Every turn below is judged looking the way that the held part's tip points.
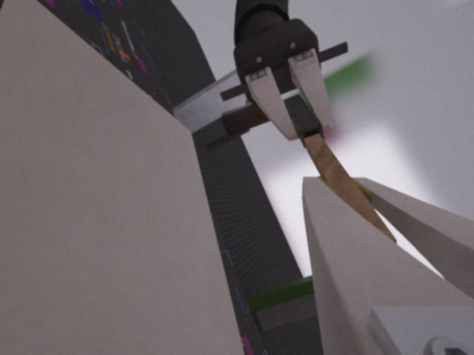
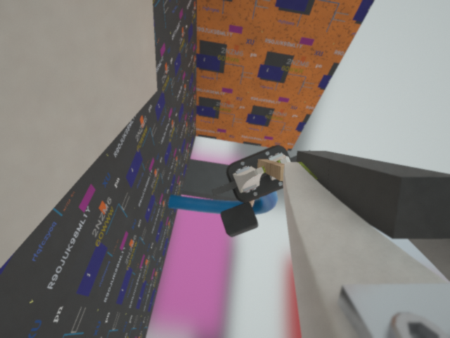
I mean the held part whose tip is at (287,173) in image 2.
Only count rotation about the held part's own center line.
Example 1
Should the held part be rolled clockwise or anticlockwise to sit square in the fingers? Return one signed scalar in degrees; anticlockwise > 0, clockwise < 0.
-23

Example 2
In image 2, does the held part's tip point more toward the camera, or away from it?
toward

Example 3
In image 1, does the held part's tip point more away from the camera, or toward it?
away
